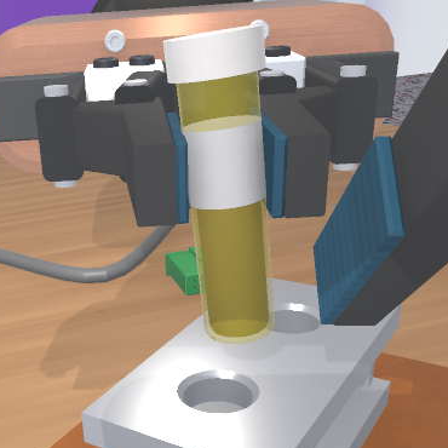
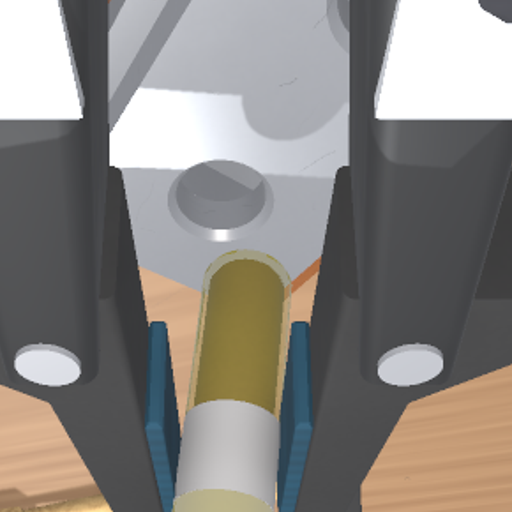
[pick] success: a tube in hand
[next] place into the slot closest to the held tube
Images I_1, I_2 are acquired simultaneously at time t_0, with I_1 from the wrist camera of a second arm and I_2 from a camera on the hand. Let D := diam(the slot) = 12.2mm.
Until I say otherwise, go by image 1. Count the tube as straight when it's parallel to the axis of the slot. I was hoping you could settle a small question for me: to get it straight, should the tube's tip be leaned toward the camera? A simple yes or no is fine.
No

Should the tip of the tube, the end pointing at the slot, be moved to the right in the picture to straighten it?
No

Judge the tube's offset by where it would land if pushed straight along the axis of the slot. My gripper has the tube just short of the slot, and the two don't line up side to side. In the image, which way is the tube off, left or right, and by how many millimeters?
Right, 3.6 mm

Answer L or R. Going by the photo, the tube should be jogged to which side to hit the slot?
L
